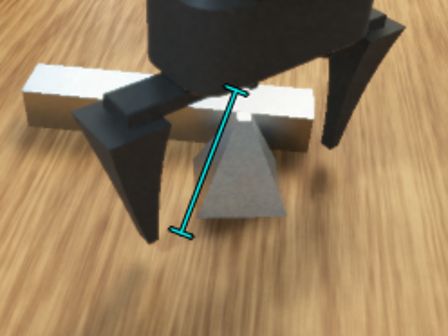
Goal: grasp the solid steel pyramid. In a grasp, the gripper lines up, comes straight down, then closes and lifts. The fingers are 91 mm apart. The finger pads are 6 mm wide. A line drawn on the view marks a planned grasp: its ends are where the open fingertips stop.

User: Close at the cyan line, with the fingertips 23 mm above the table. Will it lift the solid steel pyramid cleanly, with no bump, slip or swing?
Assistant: No.
